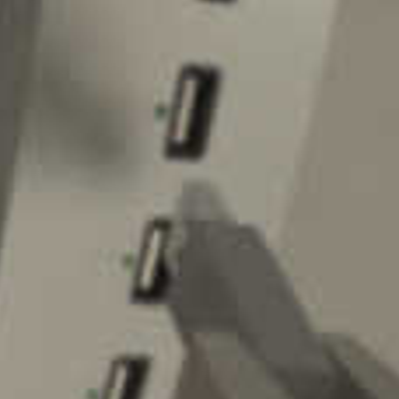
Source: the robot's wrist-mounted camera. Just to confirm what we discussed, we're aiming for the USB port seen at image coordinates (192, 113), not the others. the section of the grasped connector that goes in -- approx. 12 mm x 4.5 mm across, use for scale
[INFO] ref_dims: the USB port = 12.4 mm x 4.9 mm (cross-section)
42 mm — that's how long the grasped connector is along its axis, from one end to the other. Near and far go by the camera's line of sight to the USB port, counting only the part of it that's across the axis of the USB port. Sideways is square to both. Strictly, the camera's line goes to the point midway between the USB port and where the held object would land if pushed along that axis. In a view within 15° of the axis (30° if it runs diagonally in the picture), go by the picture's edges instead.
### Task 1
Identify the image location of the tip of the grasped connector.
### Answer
(188,218)

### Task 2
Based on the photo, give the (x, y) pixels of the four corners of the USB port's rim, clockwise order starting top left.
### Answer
(186,71), (216,73), (198,154), (169,152)

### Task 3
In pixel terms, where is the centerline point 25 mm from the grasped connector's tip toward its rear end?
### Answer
(240,326)

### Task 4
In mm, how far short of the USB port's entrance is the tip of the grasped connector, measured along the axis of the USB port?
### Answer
13 mm

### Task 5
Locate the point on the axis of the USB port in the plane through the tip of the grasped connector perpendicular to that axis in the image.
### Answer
(231,148)

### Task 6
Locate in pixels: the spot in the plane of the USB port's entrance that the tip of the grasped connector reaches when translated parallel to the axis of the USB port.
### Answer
(152,180)

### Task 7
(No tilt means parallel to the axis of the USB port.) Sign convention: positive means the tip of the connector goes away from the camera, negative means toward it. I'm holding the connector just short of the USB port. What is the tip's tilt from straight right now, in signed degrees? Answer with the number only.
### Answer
3

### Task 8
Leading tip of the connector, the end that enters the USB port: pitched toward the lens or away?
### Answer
Away

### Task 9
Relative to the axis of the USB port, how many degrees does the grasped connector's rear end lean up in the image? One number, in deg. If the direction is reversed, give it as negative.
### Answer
-9

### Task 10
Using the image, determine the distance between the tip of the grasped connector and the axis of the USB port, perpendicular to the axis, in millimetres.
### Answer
11 mm
